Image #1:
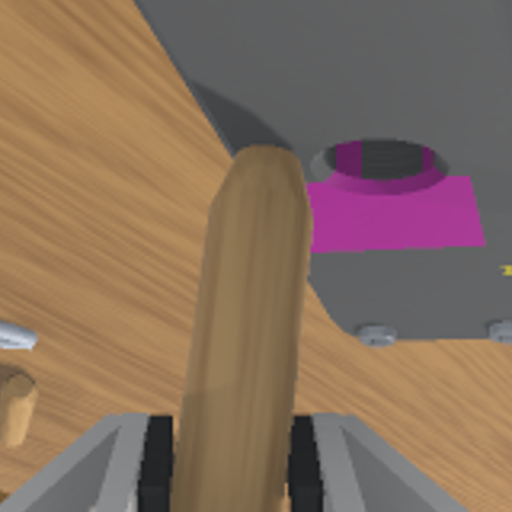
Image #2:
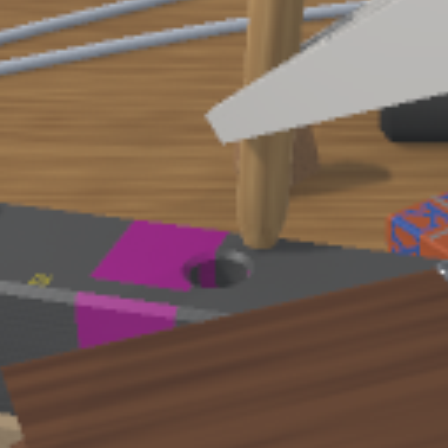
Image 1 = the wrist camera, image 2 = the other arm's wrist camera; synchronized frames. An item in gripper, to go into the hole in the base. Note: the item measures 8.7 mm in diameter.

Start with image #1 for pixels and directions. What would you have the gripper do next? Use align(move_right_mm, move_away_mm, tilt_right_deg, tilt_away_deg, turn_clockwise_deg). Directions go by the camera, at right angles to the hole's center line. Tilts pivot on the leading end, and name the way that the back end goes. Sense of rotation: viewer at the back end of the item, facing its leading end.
align(9.6, 2.3, 4, 6, 0)
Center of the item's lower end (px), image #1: (268, 161)
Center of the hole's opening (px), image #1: (379, 168)
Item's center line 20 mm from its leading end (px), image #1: (240, 382)
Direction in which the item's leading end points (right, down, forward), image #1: [0.12, -0.92, 0.37]
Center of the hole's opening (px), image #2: (217, 268)
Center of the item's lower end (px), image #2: (259, 240)
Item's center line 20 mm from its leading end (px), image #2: (267, 132)
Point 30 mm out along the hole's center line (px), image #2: (206, 101)
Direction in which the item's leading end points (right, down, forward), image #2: [-0.07, 0.94, 0.35]
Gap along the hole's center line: 0.7 mm
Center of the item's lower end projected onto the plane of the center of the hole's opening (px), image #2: (259, 244)
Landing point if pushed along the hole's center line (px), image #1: (268, 154)
